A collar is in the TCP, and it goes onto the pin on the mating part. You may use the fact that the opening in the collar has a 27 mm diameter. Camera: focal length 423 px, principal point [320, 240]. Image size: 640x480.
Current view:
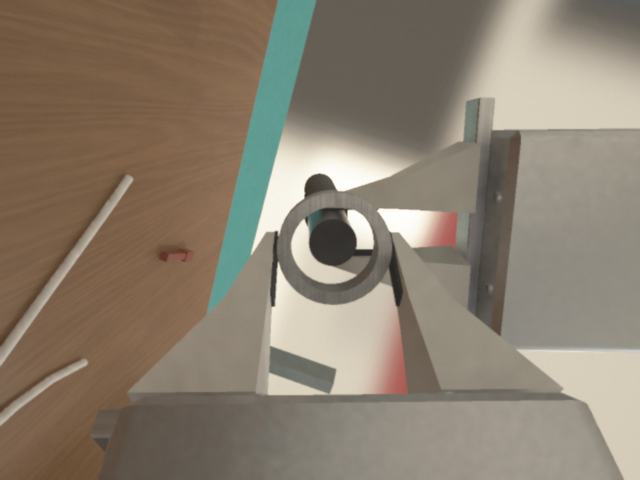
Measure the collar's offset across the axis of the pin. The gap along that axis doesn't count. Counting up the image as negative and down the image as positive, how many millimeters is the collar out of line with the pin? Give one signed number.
-4.7 mm

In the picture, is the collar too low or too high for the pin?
It's too high in the picture.

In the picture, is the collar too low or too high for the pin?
It's too high in the picture.

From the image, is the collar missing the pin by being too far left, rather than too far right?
Yes

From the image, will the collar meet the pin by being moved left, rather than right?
No
